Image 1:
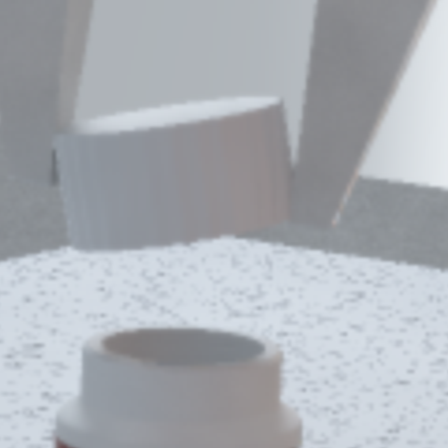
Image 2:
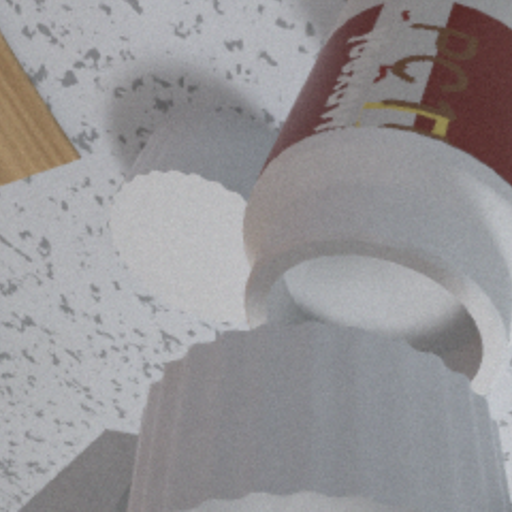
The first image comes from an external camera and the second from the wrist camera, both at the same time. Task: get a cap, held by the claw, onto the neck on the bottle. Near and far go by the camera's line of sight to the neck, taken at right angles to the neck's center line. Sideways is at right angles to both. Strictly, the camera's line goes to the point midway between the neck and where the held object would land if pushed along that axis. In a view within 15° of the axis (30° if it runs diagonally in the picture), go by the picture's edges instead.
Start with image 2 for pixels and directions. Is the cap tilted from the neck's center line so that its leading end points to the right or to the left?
Left

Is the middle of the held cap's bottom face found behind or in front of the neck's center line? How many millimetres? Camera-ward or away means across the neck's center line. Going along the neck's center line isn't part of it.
In front, 5.5 mm

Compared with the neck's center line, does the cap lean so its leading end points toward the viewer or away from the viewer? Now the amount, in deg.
Away, 5°
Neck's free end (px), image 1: [184, 345]
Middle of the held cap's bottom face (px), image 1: [186, 228]
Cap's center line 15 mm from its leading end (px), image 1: [174, 153]
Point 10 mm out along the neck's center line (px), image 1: [186, 296]
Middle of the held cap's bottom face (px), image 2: [321, 447]
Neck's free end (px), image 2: [372, 337]
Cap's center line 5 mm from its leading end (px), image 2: [321, 479]
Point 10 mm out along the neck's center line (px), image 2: [359, 389]
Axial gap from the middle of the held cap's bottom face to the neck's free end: 24.8 mm
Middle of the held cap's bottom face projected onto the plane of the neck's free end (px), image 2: [358, 307]
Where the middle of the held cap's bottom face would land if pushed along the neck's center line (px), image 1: [180, 351]
